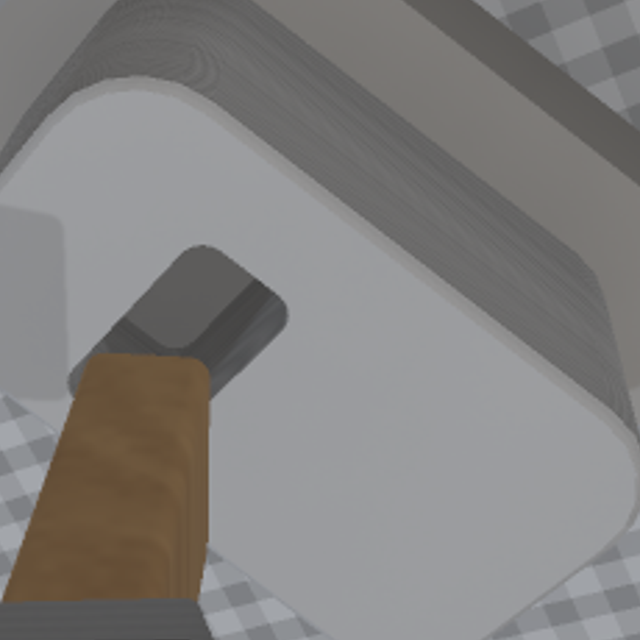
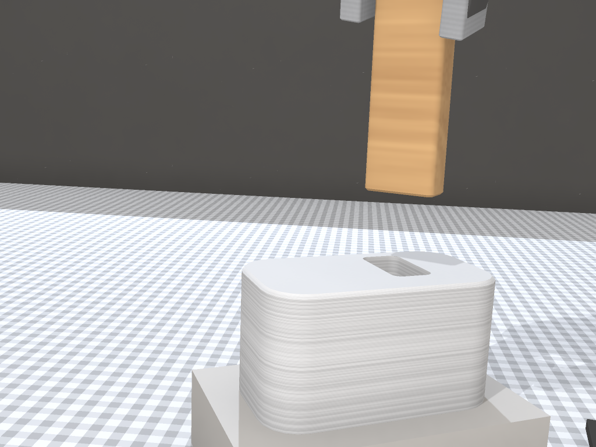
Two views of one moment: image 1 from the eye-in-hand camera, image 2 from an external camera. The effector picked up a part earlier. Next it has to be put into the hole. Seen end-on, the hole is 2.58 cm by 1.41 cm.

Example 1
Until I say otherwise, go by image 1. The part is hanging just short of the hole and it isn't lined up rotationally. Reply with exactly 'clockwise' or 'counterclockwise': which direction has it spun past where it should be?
counterclockwise

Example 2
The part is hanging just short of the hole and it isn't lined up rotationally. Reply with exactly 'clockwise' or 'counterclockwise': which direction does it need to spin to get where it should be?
clockwise

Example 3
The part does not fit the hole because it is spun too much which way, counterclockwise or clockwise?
counterclockwise

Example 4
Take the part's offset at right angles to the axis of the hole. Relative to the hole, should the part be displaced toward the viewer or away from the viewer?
Away from the viewer

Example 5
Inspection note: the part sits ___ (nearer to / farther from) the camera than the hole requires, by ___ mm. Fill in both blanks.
Nearer to, 1.3 mm
